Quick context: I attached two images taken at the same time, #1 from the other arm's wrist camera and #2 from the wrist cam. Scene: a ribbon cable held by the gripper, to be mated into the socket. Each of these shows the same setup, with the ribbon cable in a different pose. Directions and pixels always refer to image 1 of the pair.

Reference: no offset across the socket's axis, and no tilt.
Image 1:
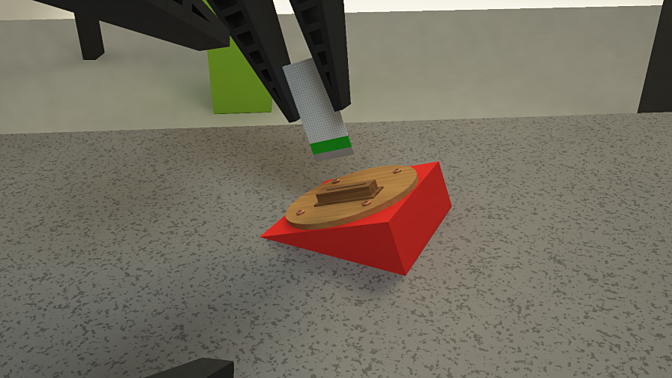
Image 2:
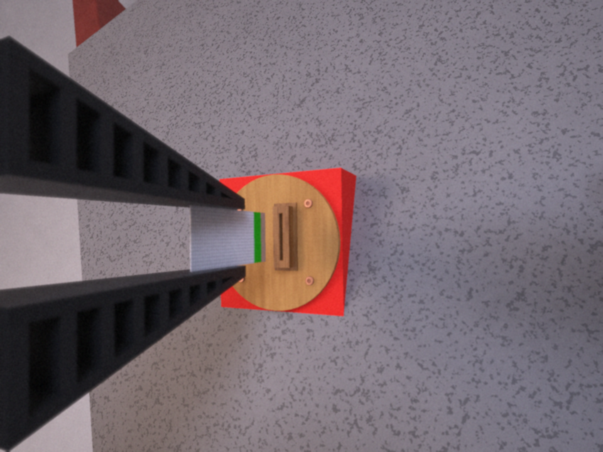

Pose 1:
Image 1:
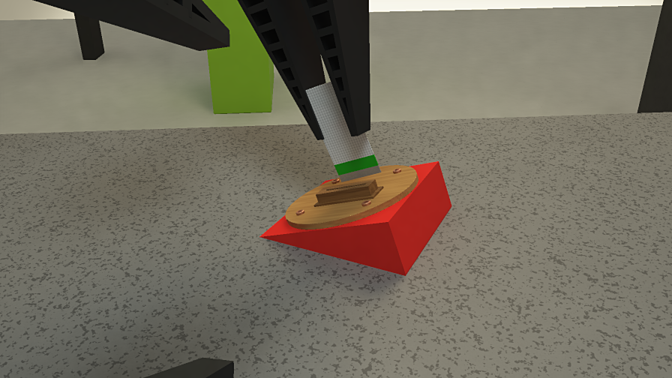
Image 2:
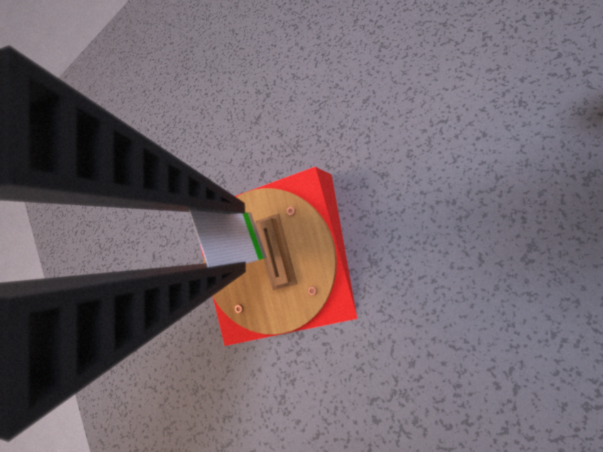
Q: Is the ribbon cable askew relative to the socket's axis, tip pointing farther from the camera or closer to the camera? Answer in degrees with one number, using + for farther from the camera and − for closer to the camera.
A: +2

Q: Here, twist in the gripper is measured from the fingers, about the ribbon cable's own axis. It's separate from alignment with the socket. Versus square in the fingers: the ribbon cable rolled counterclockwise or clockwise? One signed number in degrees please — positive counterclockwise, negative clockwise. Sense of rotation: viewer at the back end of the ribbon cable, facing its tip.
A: +19
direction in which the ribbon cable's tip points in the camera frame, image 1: [0.39, 0.87, 0.30]

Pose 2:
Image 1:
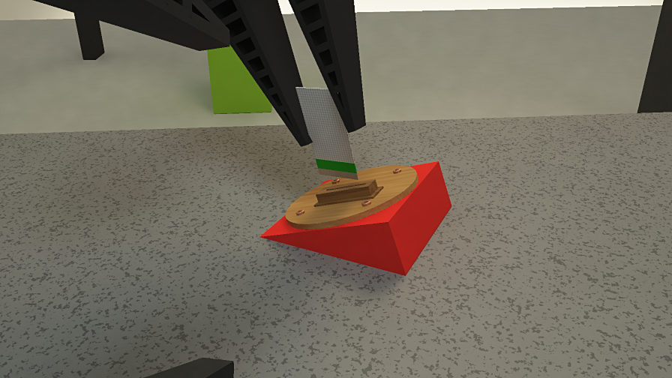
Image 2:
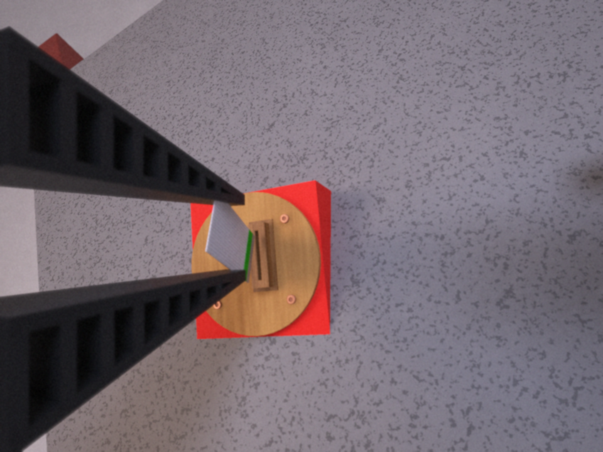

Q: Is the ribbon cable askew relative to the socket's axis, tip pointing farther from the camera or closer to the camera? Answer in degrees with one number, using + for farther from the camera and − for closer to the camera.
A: +19

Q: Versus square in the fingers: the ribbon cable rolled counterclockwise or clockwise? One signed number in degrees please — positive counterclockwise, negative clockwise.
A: -3
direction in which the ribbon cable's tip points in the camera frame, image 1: [0.22, 0.80, 0.56]

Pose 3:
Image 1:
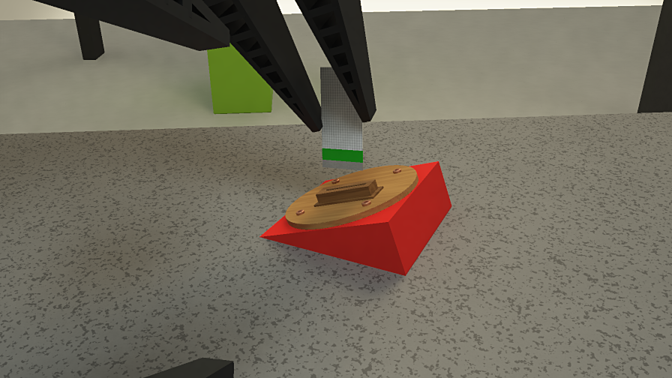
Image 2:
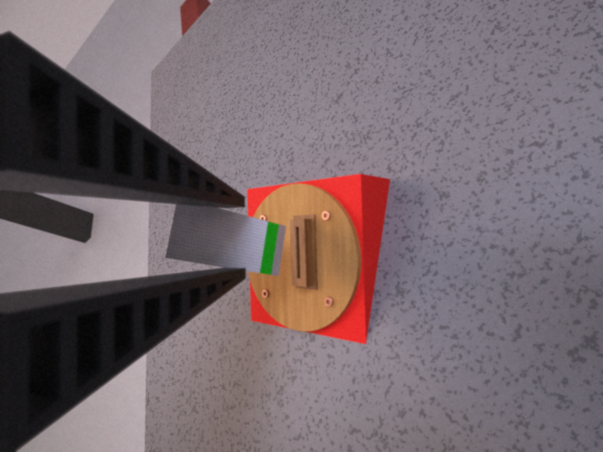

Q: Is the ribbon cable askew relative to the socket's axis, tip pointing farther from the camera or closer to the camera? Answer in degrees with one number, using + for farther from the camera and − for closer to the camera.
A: -2

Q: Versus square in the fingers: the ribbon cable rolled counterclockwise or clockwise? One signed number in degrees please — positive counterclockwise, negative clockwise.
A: +1
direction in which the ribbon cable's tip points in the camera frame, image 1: [0.02, 0.97, 0.23]
